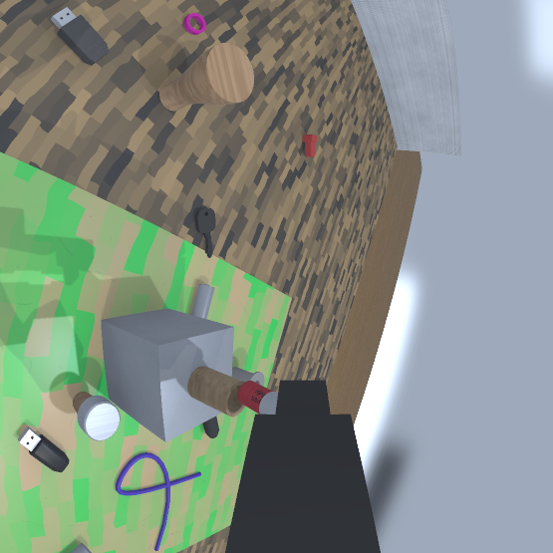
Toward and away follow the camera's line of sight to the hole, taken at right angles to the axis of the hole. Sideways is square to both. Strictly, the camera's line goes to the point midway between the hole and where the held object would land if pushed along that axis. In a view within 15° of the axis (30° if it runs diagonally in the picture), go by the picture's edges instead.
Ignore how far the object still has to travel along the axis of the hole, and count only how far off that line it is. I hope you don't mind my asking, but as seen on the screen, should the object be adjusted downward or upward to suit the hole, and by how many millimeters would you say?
Downward, 5.7 mm

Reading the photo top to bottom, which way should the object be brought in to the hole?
Toward the bottom

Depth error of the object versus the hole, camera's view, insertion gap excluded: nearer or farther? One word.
farther

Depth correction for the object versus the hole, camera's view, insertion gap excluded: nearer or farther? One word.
nearer

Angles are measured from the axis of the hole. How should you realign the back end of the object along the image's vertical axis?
Tilt it up

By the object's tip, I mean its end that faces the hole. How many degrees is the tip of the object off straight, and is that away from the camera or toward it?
11°, away from the camera

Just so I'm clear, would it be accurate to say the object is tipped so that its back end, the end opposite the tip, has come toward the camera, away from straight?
Yes
